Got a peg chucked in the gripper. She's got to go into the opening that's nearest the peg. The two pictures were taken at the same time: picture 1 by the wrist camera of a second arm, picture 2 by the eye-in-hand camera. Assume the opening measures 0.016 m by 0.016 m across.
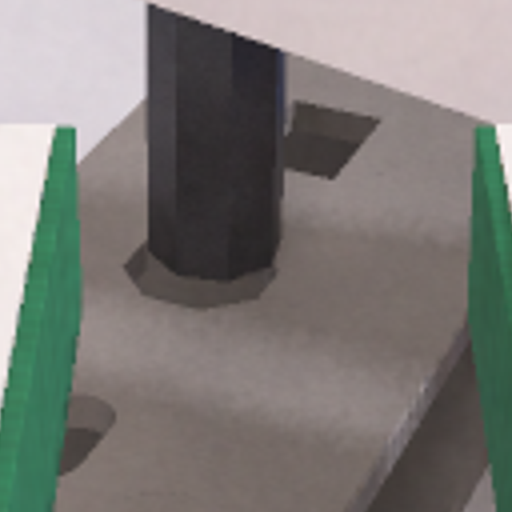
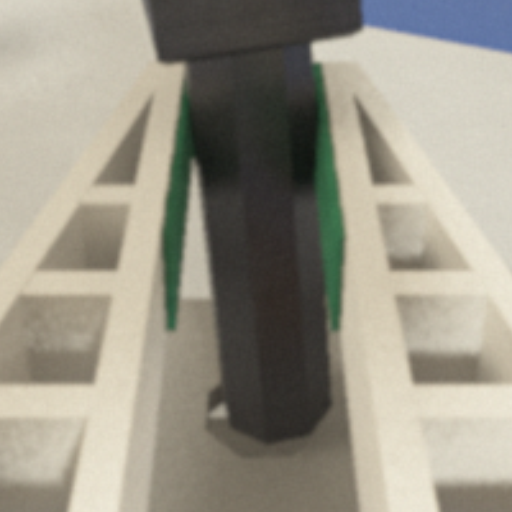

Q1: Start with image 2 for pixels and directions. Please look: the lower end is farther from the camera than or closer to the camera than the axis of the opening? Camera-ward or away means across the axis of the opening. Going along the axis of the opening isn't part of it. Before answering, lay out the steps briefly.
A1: Image 2: lower end at [276, 403], opening at [265, 409]
Image 1: lower end at [215, 247], opening at [200, 269]
Let g be the gap along the axis, d the offset away from image 2's camera, and s the offset to the right in image 2
s ≈ 1.6 mm
In image 2 it looks 0.8 mm out along the axis: 0.69 g + 0.72 d - 0.01 s = 0.8
In image 1 it looks 1.5 mm across the axis (right is positive): -0.93 d + 0.37 s = 1.5
Solving: g = 2.2 mm, d = -1.0 mm
Answer: Closer

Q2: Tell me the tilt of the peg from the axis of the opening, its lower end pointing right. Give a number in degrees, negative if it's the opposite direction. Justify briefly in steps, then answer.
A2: Lower end at [276, 403]
50 mm back along its center line: [248, 73]
If it were straight, that would be at [269, 74]
The difference has a component of 21.4 px left
At about 8.85 px/mm, that's 21.4 / 8.85 = 2.4 mm
Its rear end leans asin(2.4 / 50) = 3° that way, so its lower end points right
Answer: +3

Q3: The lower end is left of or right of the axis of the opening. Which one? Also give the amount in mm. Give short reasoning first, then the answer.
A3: Lower end at [276, 403], opening at [265, 409]
Gap along the axis ≈ 2.2 mm
Pushed straight in, it lands at [277, 414]
Its miss has a component of 11.5 px right
Scale that way ≈ 7.34 px/mm
Offset = 11.5 / 7.34 = 1.6 mm
Answer: Right, 1.6 mm
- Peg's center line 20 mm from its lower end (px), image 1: [216, 88]
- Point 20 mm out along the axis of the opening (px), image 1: [206, 106]
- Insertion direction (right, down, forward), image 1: [-0.05, 0.90, 0.43]
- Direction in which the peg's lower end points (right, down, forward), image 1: [-0.02, 0.88, 0.47]
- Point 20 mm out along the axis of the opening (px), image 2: [262, 294]
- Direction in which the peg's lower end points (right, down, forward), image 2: [0.08, 0.90, 0.42]
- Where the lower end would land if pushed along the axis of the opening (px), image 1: [214, 264]

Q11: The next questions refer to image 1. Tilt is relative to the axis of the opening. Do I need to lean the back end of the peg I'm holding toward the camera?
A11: No.

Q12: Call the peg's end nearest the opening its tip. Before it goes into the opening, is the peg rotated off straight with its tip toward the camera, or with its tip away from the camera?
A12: It's rotated with its tip away from the camera.
